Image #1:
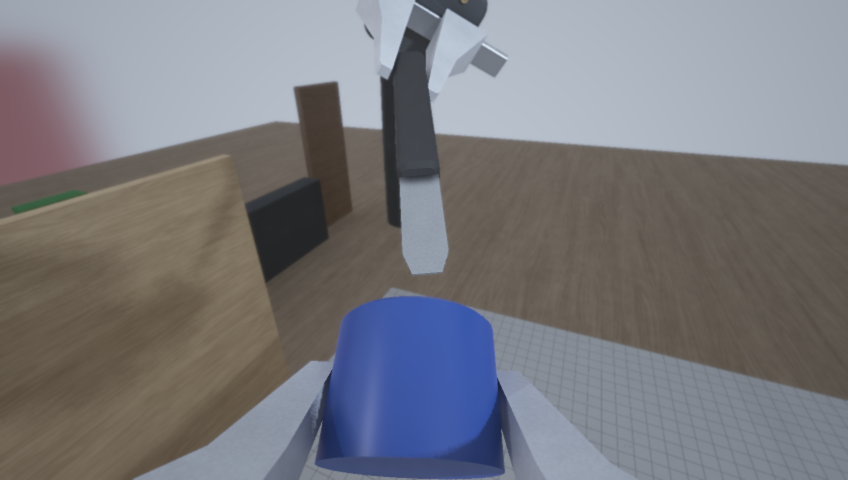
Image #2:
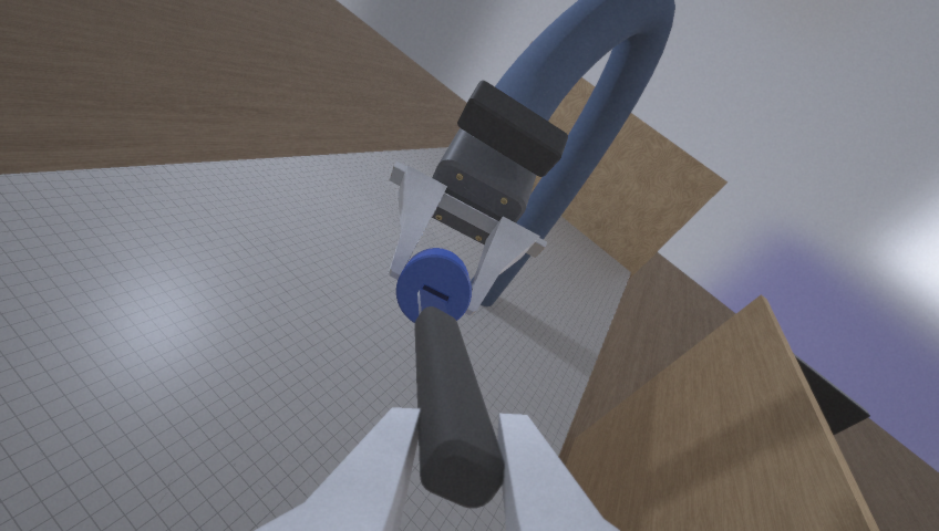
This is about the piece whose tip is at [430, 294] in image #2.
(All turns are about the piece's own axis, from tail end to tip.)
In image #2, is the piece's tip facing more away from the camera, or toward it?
away
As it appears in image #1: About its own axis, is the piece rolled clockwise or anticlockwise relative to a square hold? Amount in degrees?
anticlockwise, 29°
